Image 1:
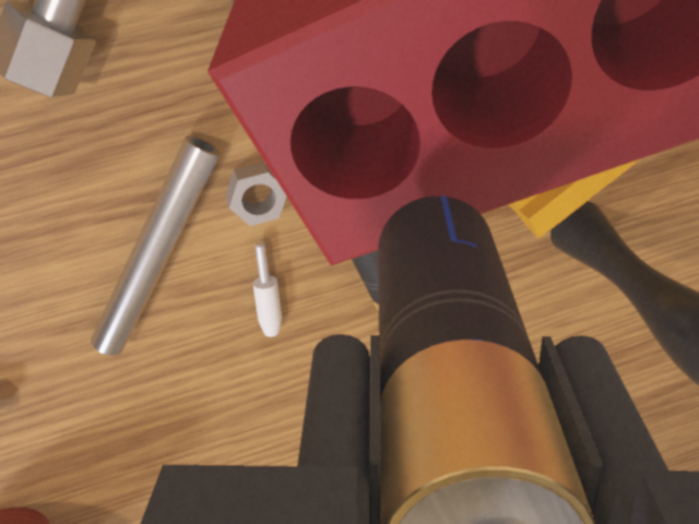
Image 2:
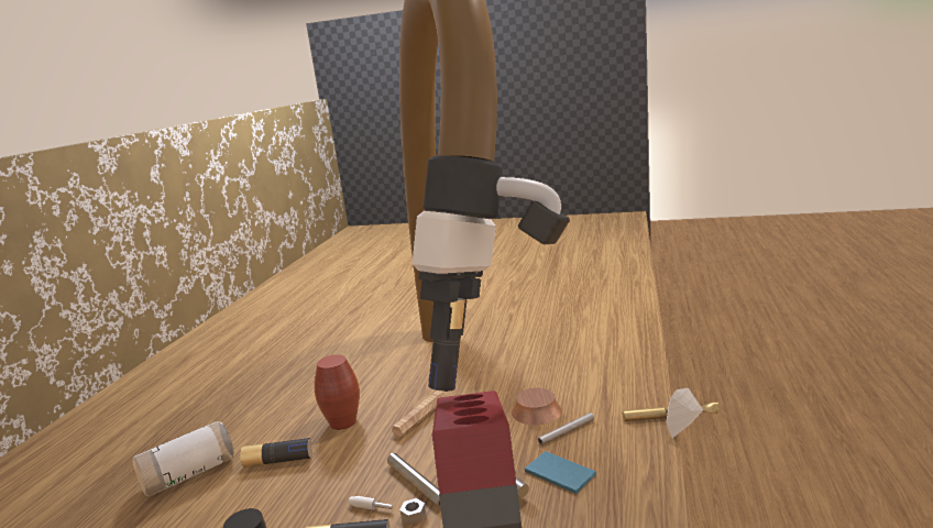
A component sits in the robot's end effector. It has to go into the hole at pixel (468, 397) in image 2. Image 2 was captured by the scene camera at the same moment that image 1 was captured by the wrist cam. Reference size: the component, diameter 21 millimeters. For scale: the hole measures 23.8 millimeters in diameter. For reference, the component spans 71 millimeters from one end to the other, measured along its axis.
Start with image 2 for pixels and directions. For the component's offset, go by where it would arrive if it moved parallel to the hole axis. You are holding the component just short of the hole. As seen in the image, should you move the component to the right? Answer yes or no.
Yes

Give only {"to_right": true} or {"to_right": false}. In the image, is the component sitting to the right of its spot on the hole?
{"to_right": false}

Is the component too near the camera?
Yes

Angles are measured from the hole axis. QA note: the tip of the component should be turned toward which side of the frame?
Right

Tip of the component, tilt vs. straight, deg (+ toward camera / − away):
-6°
